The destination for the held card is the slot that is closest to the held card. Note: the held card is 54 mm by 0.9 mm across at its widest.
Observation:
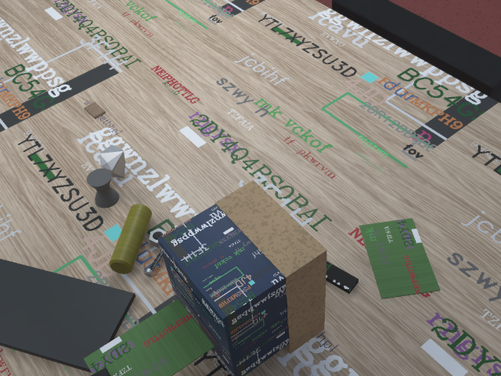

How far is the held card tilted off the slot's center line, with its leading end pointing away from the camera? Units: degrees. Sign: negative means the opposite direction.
0
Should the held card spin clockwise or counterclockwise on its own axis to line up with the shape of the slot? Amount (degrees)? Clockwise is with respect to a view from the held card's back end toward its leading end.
0°
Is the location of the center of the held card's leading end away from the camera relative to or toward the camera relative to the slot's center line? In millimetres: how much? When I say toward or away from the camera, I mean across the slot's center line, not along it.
Can't tell exactly from this view: somewhere between 12.0 mm toward and 7.0 mm away. A closer look or another angle would help.
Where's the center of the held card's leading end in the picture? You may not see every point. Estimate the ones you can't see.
(196, 321)
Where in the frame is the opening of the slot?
(199, 318)
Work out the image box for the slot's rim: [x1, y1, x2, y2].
[181, 293, 219, 344]
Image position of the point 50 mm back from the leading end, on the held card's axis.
(141, 357)
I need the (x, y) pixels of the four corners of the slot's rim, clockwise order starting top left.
(181, 293), (219, 342), (219, 344), (181, 295)
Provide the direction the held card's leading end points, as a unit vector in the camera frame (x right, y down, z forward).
[0.81, -0.47, 0.35]
